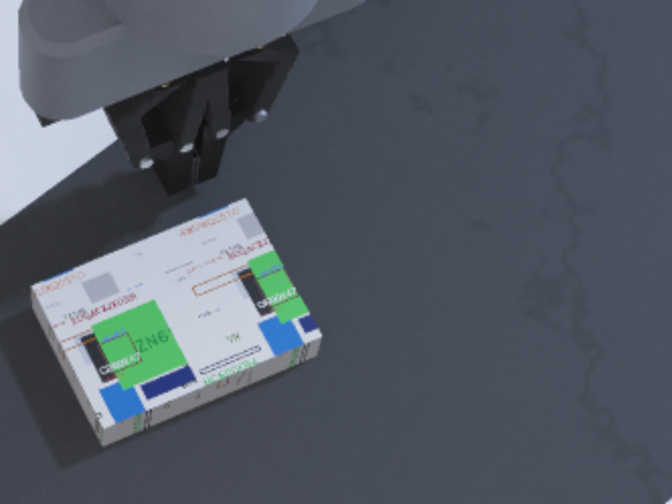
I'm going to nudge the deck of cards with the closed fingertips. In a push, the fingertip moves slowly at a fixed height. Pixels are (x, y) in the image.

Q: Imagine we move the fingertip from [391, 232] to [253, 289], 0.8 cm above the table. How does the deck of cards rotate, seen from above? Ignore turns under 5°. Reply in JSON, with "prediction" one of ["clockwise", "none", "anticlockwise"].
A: {"prediction": "none"}
